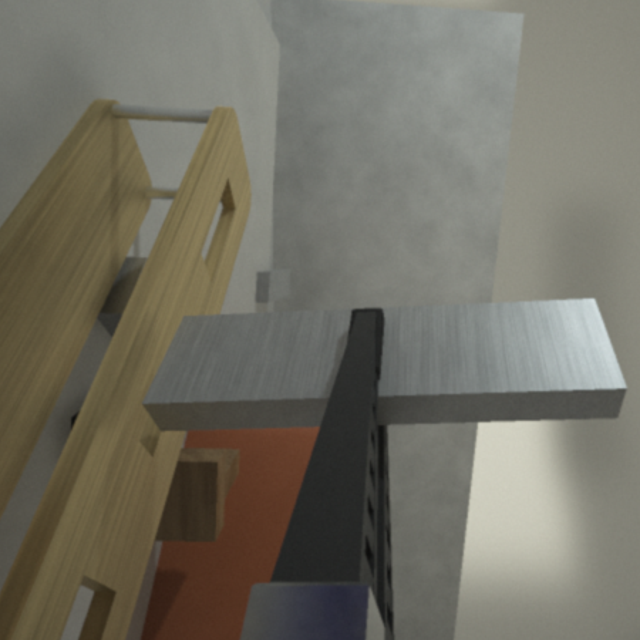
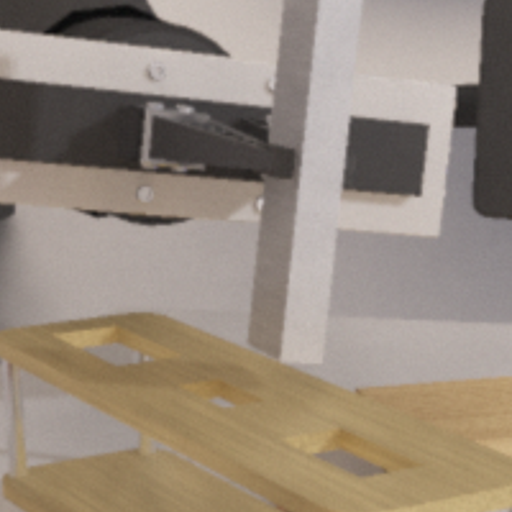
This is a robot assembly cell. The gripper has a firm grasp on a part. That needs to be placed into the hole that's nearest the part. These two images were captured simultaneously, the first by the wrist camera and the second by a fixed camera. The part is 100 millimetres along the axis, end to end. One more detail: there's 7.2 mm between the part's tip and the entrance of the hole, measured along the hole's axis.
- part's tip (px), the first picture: (172, 370)
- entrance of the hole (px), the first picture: (162, 400)
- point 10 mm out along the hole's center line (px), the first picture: (202, 401)
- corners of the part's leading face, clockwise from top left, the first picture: (183, 315), (198, 343), (160, 431), (141, 403)
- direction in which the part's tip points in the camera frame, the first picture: [-1.00, 0.05, 0.06]
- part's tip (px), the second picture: (283, 353)
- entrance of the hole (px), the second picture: (221, 393)
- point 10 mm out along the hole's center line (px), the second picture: (219, 352)
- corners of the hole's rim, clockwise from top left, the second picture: (177, 385), (218, 379), (266, 400), (224, 407)
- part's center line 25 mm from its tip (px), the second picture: (294, 252)
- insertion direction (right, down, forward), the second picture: [0.00, 0.98, 0.21]
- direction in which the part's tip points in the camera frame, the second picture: [-0.12, 0.99, 0.11]
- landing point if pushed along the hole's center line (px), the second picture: (284, 382)
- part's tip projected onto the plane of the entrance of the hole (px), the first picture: (141, 369)
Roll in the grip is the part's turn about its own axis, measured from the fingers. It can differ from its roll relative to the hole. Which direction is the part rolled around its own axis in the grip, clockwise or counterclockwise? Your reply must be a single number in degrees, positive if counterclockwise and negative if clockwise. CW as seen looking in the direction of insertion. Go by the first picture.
0
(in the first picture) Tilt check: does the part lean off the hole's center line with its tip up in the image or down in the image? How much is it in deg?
3° down
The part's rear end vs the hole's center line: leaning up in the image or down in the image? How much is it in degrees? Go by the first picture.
3° up
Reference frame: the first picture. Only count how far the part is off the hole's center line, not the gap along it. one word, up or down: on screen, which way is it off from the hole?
up
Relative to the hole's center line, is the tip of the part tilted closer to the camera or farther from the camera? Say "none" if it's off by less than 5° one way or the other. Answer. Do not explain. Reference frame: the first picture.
farther
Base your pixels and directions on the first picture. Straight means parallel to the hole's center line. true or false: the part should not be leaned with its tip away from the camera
true
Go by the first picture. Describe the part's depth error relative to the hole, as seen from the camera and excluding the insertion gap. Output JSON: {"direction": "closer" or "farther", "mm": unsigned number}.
{"direction": "closer", "mm": 15.8}
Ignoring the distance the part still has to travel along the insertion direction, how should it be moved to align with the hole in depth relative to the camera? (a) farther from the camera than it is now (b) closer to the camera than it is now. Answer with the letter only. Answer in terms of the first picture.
a
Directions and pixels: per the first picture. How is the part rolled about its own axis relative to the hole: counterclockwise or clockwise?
clockwise
